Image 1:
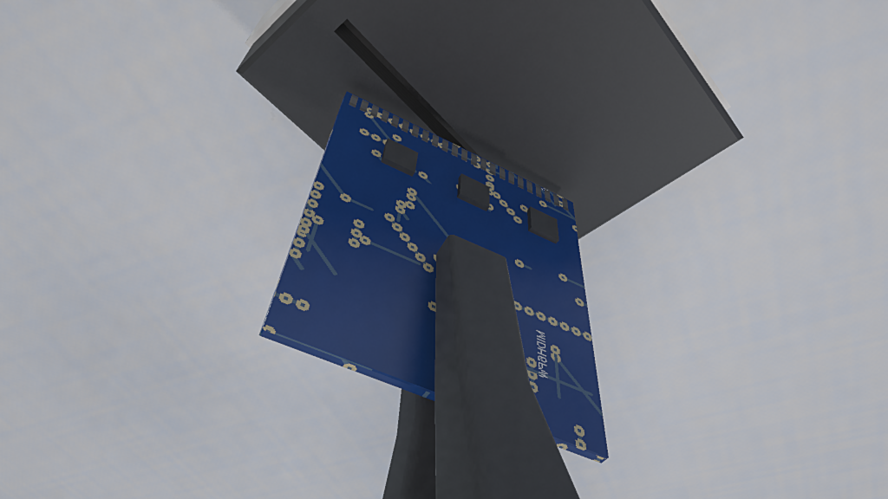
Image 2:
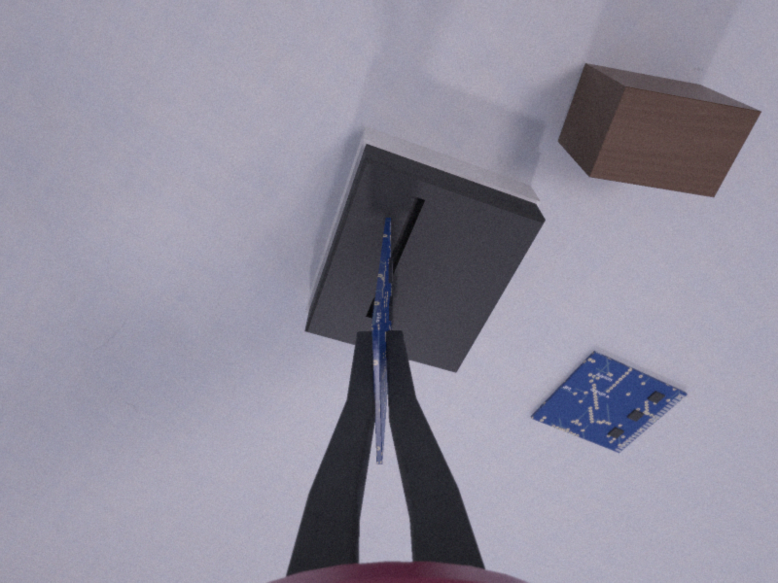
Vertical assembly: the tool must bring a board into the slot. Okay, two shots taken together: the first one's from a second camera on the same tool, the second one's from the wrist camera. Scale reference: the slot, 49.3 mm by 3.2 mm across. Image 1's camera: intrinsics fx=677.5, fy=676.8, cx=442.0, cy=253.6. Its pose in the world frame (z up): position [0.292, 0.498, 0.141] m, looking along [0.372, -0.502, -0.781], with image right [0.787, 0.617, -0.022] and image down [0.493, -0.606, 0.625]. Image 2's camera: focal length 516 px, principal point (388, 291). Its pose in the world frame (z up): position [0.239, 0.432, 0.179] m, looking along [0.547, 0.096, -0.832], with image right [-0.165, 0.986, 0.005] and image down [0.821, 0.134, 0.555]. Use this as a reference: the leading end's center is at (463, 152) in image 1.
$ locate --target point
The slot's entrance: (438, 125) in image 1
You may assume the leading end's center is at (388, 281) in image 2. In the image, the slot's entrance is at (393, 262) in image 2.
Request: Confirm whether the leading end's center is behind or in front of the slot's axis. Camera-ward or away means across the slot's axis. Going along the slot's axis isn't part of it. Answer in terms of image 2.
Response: Behind
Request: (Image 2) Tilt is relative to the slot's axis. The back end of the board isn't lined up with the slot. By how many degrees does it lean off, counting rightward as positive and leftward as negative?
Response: -3.1°
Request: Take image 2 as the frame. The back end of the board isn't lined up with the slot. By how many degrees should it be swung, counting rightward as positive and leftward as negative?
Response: +3.1°
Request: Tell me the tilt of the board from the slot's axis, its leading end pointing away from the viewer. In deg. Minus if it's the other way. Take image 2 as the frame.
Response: 0.9
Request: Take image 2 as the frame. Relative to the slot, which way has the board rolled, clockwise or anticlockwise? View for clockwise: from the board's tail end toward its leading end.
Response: Anticlockwise
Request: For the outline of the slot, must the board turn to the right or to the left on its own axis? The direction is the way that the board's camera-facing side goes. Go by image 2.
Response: Right
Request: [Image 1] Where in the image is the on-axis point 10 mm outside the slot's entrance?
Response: (436, 152)
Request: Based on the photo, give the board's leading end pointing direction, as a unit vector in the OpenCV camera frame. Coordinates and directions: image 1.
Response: [0.06, -0.66, 0.75]
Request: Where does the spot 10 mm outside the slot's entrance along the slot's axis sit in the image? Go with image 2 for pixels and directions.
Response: (393, 278)
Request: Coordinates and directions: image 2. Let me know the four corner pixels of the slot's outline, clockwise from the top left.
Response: (415, 196), (425, 200), (373, 319), (365, 316)
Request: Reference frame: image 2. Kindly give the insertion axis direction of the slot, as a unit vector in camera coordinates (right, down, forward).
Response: [-0.01, -0.56, 0.83]
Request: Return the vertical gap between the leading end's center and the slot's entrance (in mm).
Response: 2 mm
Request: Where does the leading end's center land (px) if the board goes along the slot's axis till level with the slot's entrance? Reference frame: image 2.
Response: (388, 278)
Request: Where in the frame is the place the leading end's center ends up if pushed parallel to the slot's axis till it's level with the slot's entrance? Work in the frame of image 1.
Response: (463, 145)
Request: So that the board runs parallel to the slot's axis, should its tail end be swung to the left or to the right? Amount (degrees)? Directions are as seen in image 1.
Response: Right, 2.2°
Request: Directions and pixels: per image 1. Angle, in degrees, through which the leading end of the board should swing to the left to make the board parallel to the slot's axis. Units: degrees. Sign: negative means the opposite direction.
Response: 2.2
